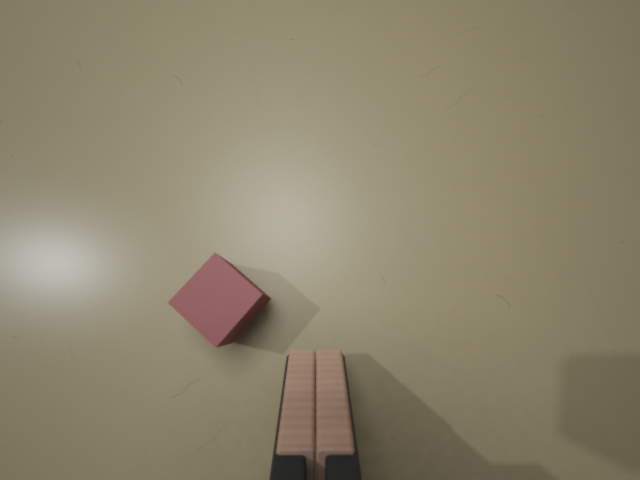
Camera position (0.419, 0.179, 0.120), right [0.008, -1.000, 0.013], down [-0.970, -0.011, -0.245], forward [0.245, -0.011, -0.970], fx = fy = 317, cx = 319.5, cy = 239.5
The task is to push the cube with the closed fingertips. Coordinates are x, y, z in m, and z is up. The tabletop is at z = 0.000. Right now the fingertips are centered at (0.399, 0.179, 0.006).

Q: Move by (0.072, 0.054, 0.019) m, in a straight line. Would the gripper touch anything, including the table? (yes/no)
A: yes
